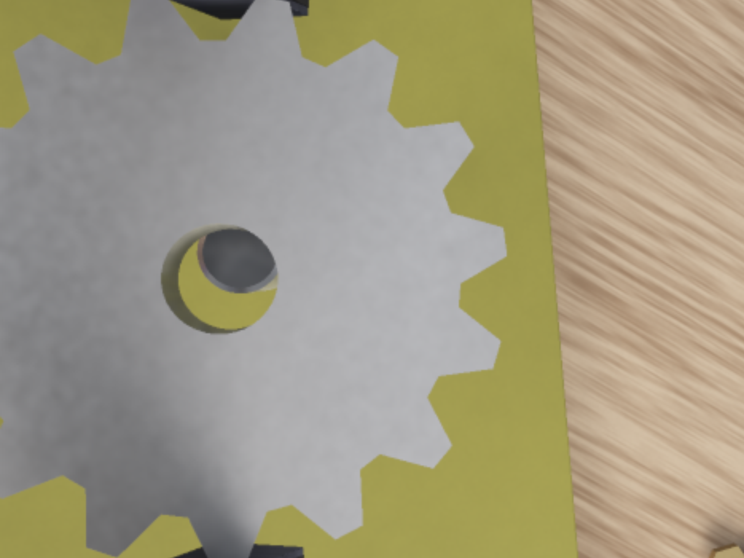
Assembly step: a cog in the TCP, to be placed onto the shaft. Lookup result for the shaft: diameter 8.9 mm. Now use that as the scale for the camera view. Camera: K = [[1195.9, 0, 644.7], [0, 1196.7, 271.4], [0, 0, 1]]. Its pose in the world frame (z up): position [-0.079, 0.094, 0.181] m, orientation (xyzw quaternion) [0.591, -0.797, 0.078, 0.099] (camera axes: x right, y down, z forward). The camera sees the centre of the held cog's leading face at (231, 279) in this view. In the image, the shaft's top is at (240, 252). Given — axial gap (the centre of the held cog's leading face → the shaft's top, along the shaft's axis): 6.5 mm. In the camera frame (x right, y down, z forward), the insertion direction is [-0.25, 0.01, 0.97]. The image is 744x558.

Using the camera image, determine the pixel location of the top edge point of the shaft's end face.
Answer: (240, 216)

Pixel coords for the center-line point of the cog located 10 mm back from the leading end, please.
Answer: (222, 278)

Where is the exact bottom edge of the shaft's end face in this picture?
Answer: (240, 287)

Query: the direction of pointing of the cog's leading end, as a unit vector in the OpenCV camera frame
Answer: [-0.25, 0.01, 0.97]

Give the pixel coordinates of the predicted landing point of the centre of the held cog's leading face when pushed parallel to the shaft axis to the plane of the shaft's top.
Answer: (236, 279)

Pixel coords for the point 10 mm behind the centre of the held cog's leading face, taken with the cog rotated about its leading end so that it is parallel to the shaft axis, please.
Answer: (222, 278)

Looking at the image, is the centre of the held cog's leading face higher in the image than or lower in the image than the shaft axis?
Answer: Lower

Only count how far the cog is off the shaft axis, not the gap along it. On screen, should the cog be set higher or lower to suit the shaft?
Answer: higher

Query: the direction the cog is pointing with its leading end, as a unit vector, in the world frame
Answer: [0.00, 0.00, -1.00]

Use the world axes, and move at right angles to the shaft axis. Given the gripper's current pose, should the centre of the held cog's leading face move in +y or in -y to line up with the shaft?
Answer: -y

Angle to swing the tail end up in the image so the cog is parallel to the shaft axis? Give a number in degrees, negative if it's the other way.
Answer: 0

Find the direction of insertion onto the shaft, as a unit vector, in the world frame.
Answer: [0.00, 0.00, -1.00]
